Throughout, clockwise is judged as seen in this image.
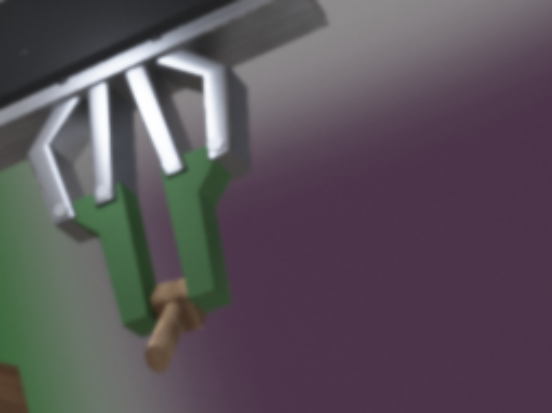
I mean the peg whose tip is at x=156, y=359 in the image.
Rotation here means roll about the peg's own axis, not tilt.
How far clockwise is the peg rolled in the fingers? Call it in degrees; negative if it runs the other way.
9
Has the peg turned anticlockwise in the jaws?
no
